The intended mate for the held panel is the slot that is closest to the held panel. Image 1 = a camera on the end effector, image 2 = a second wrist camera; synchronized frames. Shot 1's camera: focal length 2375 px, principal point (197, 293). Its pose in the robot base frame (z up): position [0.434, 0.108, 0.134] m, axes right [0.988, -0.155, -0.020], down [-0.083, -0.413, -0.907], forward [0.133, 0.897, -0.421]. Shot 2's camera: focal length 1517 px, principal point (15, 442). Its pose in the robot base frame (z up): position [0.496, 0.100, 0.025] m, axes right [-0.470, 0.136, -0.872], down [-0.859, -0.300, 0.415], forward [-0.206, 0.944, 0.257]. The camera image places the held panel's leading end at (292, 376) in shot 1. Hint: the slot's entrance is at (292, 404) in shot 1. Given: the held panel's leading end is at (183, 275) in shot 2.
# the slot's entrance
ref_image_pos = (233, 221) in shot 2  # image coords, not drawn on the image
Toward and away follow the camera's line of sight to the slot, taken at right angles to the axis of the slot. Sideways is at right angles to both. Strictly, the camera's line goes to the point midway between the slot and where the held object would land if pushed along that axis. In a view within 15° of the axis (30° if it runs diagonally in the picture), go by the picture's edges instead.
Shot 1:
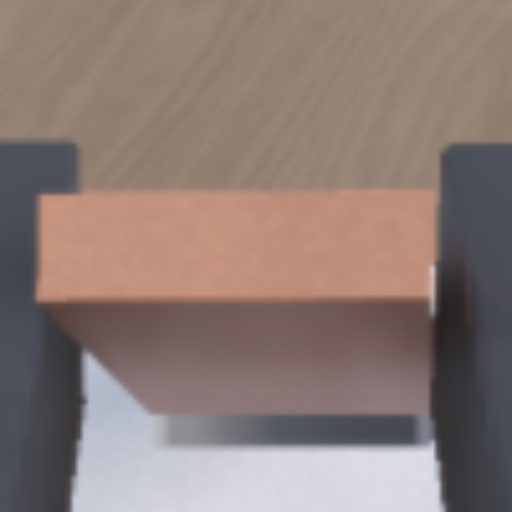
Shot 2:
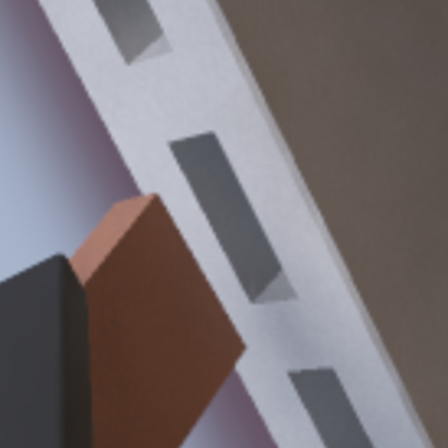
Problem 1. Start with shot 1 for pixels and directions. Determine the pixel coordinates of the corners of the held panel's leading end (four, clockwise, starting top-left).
(153, 337), (433, 336), (433, 415), (152, 415)
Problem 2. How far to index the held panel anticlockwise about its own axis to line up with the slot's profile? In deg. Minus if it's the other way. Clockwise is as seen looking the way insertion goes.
1
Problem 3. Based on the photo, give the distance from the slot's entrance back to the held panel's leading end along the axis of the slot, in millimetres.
11.9 mm
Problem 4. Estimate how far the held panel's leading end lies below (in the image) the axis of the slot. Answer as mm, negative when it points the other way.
0.0
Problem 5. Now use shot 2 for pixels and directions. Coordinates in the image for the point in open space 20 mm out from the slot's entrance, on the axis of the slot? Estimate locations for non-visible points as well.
(146, 314)
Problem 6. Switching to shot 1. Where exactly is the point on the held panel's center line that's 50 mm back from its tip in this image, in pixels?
(244, 268)
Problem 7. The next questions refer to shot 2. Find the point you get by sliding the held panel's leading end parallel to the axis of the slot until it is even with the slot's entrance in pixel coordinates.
(233, 221)
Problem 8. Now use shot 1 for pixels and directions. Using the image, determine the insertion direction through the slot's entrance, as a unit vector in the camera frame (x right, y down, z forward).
[0.04, 0.24, 0.97]
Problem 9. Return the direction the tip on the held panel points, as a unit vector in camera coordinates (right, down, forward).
[0.10, 0.17, 0.98]
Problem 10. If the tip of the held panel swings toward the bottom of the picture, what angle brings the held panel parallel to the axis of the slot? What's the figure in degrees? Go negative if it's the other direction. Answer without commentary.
4
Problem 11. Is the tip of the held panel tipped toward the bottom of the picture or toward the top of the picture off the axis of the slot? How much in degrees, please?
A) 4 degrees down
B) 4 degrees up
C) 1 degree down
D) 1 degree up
B
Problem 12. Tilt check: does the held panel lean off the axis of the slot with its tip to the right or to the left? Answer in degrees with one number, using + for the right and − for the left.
3
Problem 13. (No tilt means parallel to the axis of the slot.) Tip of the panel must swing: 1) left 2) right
1
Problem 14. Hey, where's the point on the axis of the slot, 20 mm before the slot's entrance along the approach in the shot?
(292, 354)
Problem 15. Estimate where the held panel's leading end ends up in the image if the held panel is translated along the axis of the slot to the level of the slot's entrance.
(292, 404)
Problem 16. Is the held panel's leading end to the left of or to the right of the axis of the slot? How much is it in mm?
0.0 mm
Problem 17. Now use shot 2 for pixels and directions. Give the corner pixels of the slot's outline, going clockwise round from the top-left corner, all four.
(166, 142), (213, 130), (298, 298), (251, 305)
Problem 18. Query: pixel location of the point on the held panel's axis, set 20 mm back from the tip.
(104, 382)
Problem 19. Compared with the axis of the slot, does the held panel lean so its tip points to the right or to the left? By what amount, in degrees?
Left, 5 degrees
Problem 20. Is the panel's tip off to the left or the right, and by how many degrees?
The left, 5°
